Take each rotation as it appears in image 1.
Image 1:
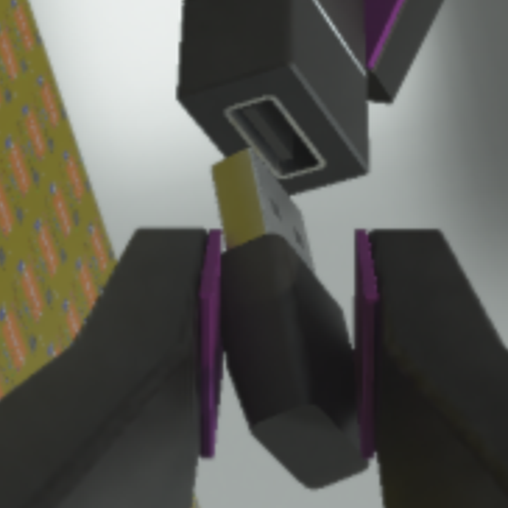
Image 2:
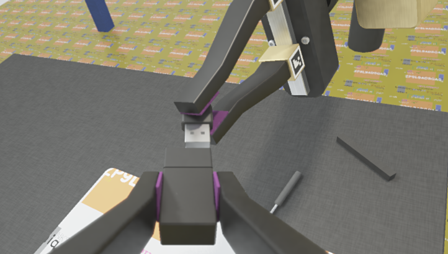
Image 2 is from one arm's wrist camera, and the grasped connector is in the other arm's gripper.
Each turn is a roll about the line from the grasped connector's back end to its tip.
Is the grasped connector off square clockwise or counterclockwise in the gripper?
Counterclockwise
